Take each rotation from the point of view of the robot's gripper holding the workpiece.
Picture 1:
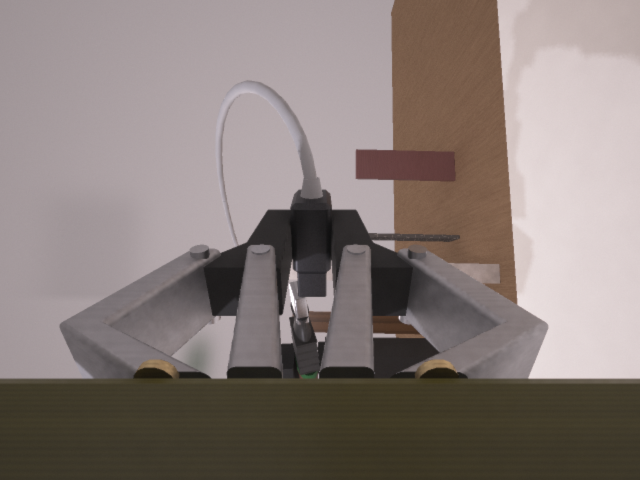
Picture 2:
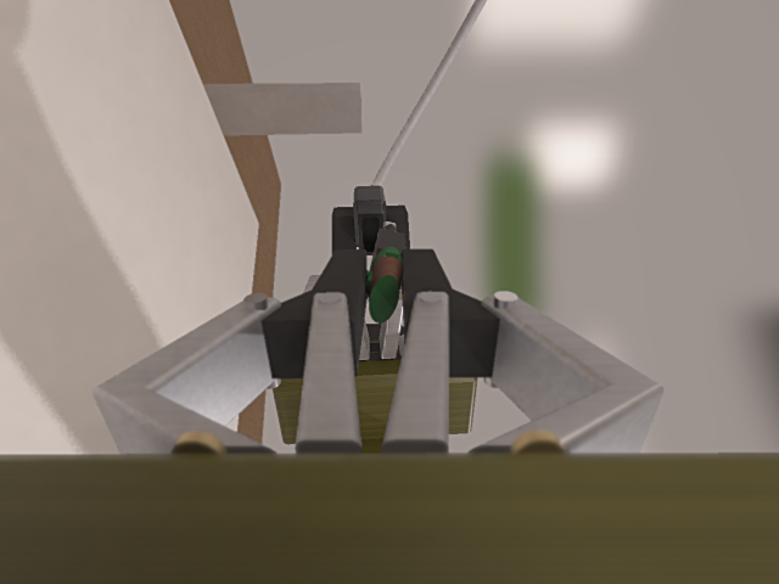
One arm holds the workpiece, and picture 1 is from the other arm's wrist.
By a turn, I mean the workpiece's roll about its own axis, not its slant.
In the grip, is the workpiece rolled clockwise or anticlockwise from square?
clockwise
